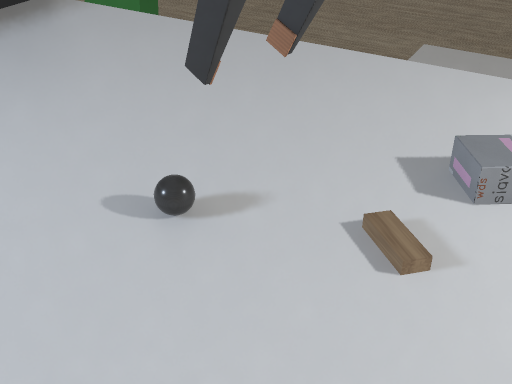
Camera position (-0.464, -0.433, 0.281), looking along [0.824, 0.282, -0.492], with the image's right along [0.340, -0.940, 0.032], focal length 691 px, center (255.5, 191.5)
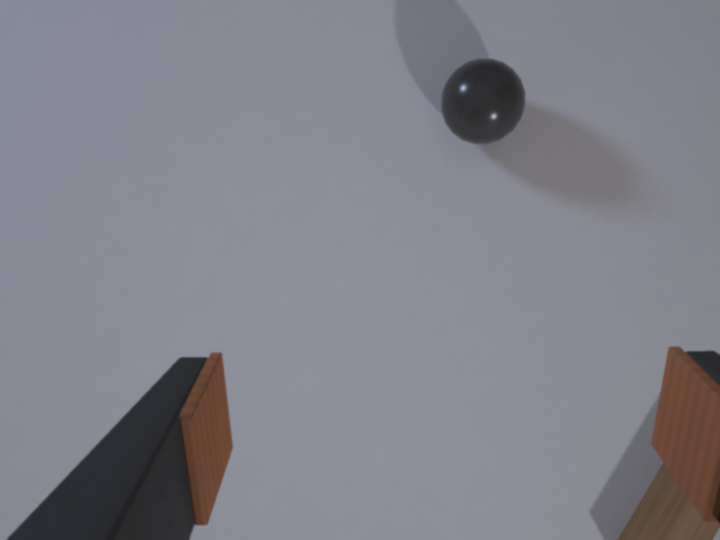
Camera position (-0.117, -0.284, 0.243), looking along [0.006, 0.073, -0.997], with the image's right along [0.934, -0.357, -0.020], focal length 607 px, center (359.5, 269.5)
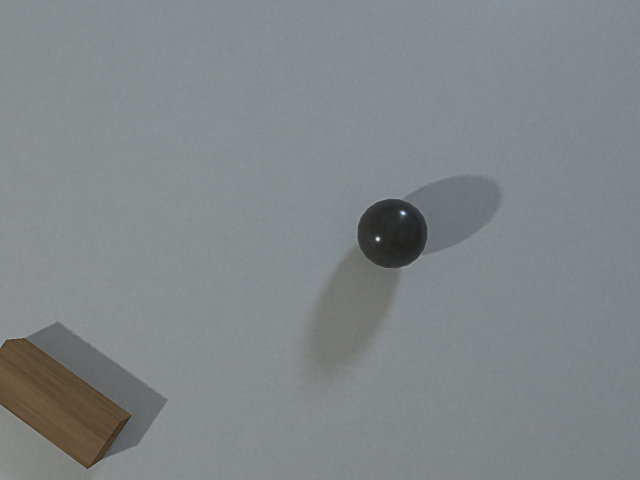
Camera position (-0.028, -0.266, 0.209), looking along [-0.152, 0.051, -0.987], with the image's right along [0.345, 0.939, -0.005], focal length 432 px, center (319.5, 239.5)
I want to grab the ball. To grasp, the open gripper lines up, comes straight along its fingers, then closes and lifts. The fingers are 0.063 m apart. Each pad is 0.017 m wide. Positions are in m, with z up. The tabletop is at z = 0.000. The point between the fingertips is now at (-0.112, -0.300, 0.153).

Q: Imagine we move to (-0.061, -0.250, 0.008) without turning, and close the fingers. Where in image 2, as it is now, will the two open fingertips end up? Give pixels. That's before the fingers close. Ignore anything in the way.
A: (394, 179) and (555, 176)

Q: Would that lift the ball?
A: No

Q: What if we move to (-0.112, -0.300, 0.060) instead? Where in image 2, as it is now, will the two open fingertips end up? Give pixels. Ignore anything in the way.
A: (301, 355) and (512, 353)

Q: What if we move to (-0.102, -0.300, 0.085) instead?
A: (327, 348) and (571, 345)

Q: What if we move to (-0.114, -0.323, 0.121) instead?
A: (297, 491) and (617, 489)
